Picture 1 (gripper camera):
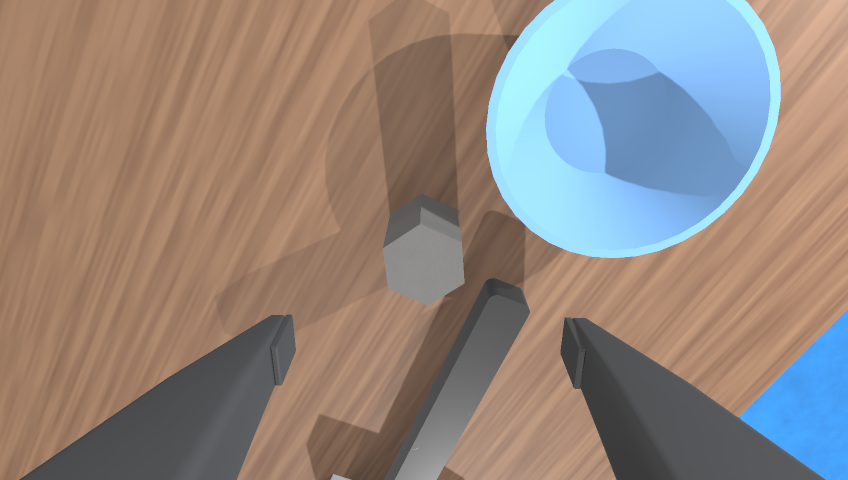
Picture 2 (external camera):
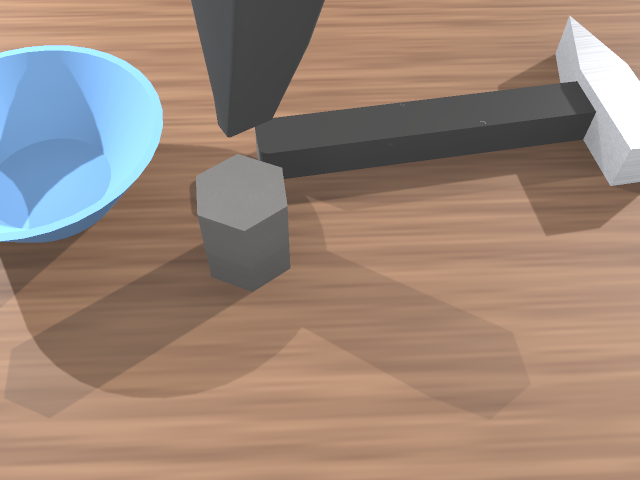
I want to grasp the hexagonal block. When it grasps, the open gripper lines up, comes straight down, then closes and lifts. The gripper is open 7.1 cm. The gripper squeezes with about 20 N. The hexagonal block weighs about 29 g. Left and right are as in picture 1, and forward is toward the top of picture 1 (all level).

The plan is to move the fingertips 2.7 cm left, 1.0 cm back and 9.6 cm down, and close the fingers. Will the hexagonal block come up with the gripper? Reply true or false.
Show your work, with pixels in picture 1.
Open fingertips: (287, 233) and (448, 235)
Their height above the table: 1.1 cm
Way in: a finger hits the hexagonal block at (454, 248).
Answer: false

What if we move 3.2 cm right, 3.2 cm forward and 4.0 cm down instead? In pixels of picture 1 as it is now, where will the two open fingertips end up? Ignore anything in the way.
(417, 174) and (645, 176)

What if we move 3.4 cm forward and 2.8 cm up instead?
(243, 261) and (613, 264)

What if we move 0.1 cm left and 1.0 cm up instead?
(280, 353) and (565, 356)
